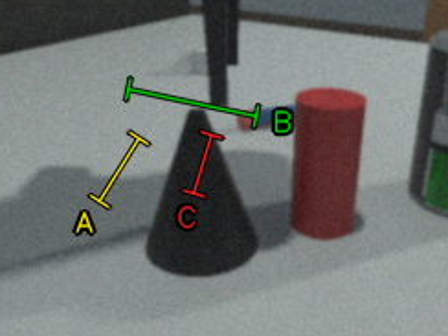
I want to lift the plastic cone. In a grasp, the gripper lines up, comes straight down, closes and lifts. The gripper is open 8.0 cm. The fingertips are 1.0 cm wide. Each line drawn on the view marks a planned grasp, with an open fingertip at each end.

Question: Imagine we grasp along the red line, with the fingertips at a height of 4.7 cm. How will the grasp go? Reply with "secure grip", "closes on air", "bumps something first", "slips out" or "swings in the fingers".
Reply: secure grip
